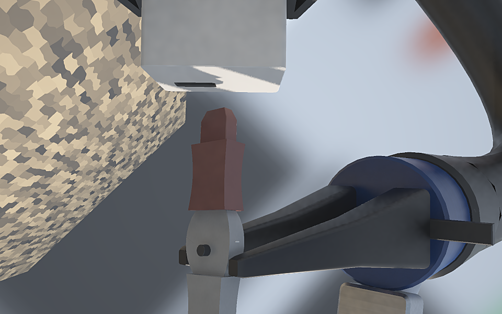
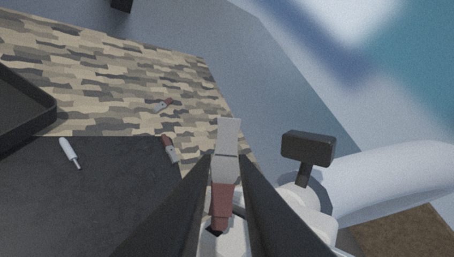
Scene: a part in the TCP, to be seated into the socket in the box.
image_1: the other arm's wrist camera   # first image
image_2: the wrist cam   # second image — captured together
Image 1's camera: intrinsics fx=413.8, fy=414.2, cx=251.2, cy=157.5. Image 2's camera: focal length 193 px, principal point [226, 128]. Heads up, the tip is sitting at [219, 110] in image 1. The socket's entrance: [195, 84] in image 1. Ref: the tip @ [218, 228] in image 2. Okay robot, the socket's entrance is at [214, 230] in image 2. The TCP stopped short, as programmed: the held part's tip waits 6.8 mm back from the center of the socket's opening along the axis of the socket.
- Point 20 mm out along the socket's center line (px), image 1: [194, 155]
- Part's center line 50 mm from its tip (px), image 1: [212, 291]
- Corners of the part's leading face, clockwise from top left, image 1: [206, 111], [224, 107], [231, 109], [214, 113]
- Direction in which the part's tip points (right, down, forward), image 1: [0.02, -0.98, 0.18]
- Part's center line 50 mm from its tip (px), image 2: [226, 145]
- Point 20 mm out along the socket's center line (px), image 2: [213, 202]
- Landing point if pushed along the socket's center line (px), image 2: [218, 238]
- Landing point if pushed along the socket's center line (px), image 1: [219, 87]

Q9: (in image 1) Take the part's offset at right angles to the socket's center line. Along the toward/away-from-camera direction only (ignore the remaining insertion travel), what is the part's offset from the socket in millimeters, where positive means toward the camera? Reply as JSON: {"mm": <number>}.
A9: {"mm": -2}

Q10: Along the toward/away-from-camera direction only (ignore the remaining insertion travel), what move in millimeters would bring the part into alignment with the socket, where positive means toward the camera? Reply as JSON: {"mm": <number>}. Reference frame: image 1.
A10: {"mm": 2}

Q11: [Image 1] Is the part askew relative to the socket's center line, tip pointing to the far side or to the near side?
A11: Far side

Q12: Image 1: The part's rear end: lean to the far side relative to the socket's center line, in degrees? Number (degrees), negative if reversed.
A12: -8

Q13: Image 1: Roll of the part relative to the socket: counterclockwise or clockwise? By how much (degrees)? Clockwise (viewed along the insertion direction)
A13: Counterclockwise, 39 degrees

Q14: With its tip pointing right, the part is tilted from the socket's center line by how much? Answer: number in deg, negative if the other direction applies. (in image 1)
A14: 1

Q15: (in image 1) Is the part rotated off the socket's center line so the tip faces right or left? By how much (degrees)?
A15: Right, 1 degree

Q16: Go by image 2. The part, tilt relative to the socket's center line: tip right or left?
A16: Left
